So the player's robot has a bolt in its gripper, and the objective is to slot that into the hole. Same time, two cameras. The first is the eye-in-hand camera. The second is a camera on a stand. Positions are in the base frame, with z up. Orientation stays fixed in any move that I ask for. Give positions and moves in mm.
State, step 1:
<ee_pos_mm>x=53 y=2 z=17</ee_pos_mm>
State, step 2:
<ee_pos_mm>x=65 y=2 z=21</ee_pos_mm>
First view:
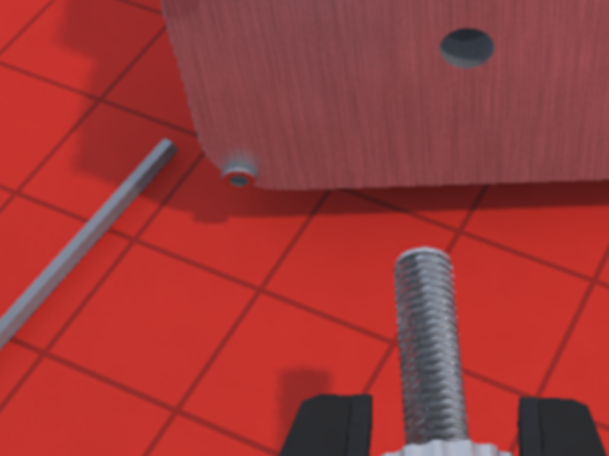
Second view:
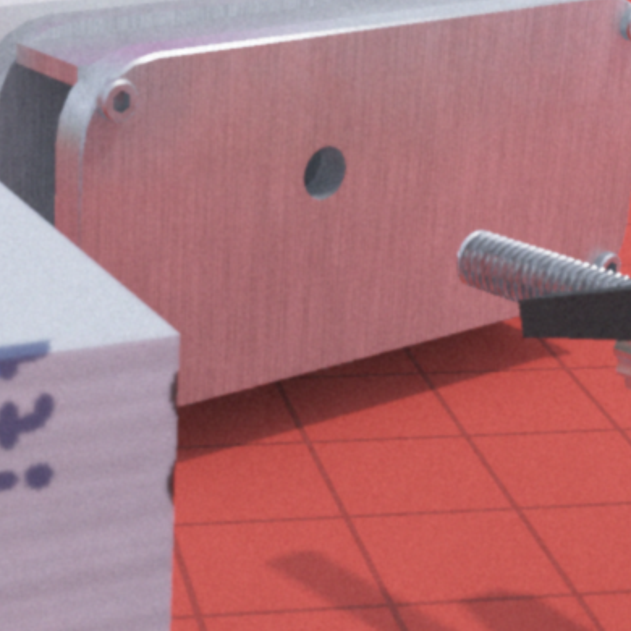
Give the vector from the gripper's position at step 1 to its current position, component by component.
x=12 y=0 z=4

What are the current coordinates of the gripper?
x=65 y=2 z=21
